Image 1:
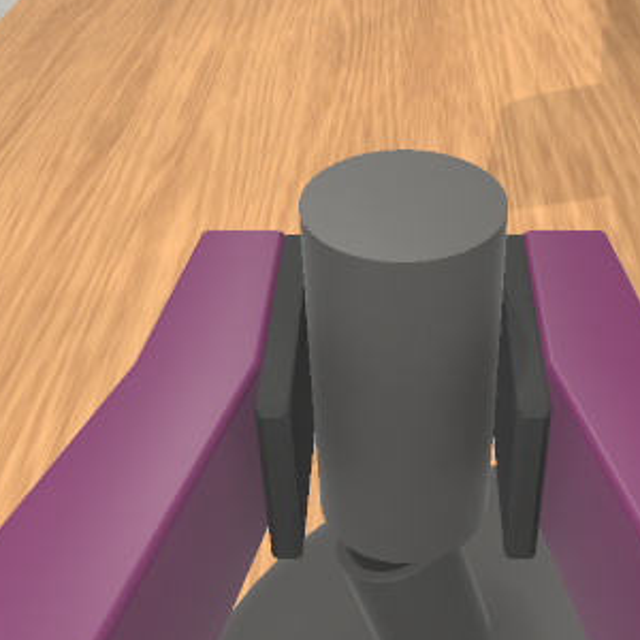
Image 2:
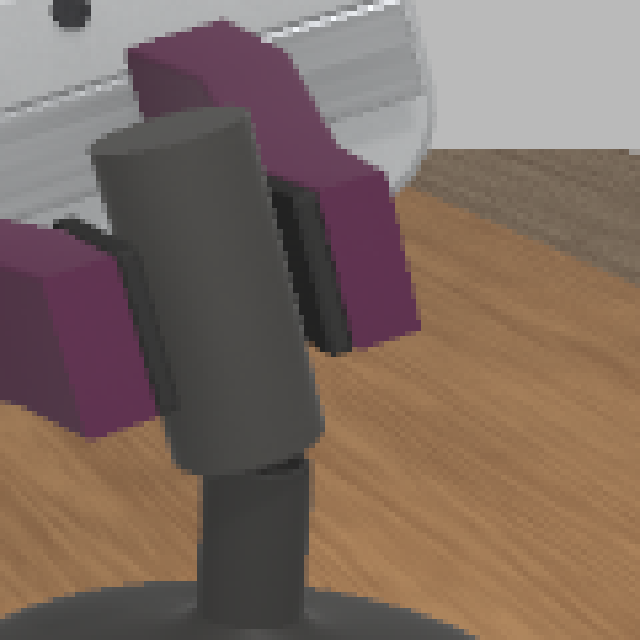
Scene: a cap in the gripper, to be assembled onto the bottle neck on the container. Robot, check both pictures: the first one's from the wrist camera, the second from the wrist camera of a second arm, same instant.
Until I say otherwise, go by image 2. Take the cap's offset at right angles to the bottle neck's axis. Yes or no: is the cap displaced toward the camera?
Yes

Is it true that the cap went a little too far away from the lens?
No

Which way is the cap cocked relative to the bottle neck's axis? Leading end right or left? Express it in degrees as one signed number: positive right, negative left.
15

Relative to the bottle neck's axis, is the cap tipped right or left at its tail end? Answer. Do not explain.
left

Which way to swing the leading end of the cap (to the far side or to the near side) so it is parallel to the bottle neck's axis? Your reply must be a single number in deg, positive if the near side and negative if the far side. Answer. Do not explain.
4

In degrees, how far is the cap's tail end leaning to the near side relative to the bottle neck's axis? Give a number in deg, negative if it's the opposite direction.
4

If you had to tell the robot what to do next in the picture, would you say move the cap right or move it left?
I'd say move it right.

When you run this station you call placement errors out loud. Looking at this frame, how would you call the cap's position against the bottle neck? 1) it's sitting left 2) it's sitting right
1
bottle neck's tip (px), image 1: (392, 531)
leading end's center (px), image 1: (404, 496)
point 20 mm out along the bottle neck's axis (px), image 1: (317, 349)
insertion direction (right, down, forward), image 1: [0.27, 0.81, 0.52]
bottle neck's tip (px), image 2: (257, 459)
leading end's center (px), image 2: (249, 445)
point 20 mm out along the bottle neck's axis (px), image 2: (266, 241)
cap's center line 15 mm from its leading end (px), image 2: (209, 286)
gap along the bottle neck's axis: 2 mm
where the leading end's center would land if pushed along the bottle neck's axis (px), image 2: (248, 466)
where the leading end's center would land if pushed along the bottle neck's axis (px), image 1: (410, 512)
